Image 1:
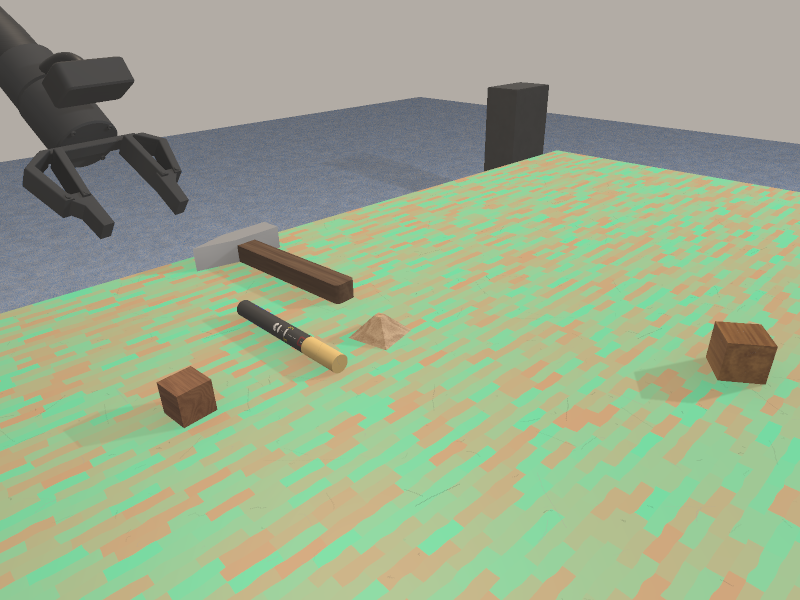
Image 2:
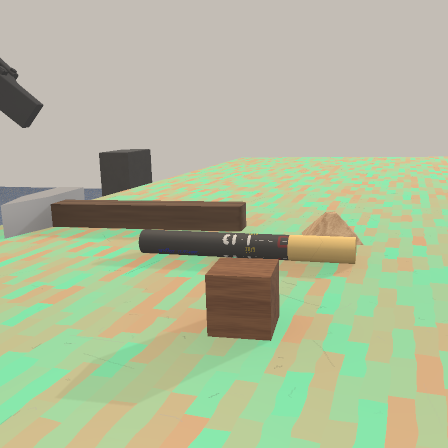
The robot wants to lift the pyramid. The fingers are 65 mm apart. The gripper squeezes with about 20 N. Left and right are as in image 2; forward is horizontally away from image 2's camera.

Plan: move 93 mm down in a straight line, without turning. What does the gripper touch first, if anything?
The table
